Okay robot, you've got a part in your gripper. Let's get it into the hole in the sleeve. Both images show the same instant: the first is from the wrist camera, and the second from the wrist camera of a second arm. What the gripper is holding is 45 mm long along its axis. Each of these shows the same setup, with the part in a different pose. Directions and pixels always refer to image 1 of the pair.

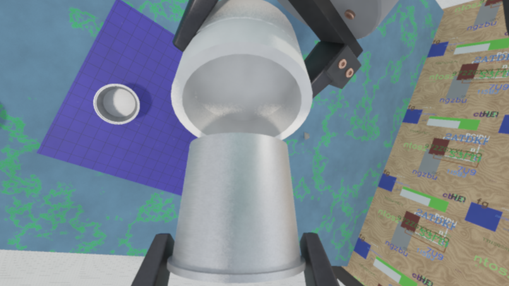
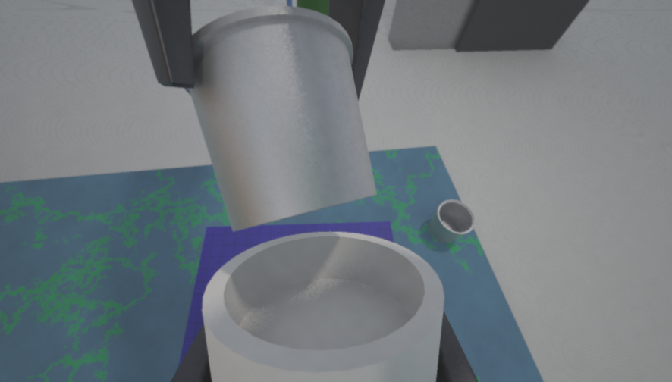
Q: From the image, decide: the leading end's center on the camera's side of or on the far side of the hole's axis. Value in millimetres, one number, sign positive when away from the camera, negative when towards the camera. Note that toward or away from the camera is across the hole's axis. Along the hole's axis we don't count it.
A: 9.6
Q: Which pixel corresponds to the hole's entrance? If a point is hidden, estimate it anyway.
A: [242, 108]

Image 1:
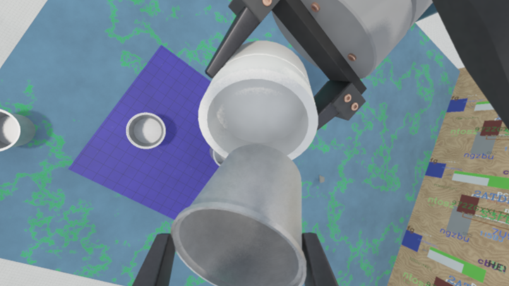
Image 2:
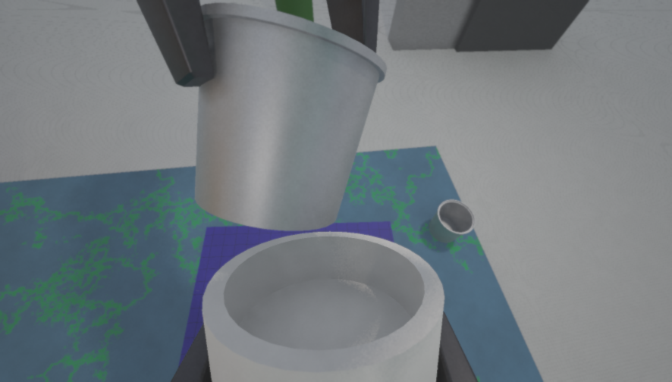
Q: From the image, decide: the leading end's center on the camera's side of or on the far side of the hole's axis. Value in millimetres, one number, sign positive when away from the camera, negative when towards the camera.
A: 21.2
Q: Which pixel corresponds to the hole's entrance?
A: [256, 126]
